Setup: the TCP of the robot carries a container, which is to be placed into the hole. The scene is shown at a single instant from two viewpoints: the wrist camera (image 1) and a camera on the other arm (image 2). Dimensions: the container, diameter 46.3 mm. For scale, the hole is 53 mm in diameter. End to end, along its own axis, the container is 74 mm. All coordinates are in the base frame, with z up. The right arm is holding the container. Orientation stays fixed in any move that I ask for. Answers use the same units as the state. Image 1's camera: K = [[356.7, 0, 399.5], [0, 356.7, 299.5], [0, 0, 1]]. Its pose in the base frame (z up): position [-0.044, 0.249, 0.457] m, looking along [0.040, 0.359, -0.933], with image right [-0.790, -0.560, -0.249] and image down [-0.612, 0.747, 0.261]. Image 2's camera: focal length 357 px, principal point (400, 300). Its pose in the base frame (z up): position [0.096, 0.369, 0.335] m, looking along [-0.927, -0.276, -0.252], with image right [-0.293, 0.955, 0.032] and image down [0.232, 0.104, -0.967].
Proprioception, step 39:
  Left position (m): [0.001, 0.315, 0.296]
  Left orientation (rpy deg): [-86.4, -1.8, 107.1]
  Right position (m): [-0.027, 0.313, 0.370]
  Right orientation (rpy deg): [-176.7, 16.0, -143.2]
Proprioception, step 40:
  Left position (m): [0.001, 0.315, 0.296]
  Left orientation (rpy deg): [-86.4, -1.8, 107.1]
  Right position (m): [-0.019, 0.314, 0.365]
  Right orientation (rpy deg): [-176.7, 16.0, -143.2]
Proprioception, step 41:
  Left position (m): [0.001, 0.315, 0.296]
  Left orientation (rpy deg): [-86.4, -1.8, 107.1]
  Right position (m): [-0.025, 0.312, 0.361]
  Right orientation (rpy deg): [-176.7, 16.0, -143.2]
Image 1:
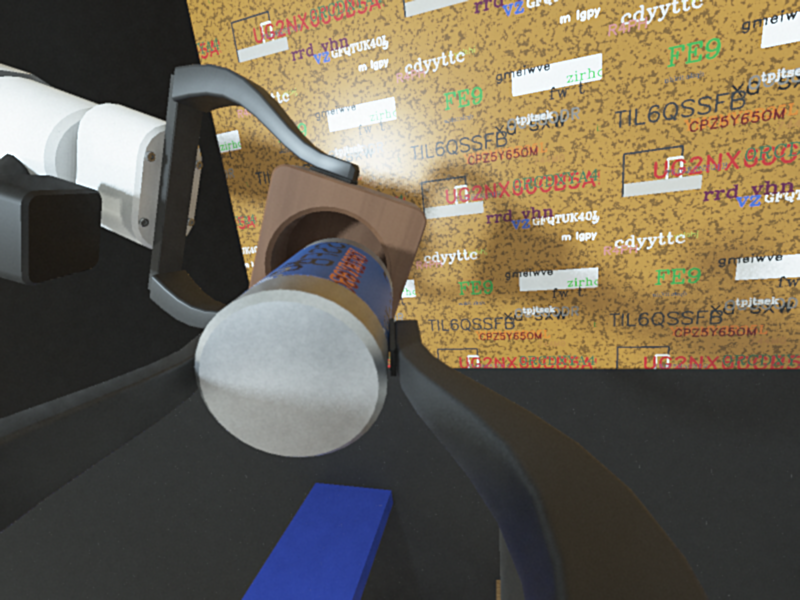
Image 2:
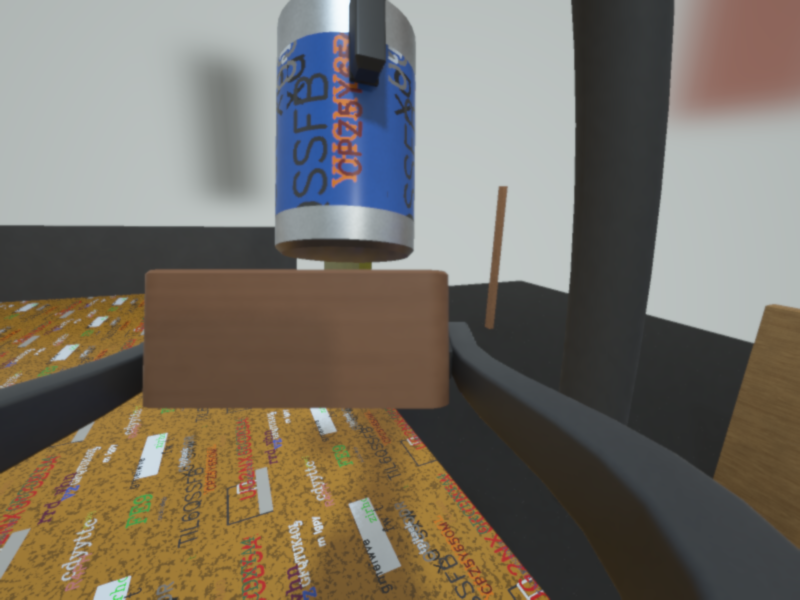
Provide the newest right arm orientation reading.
[-176.7, 16.0, -143.2]

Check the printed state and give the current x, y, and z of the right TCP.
[-0.025, 0.312, 0.361]
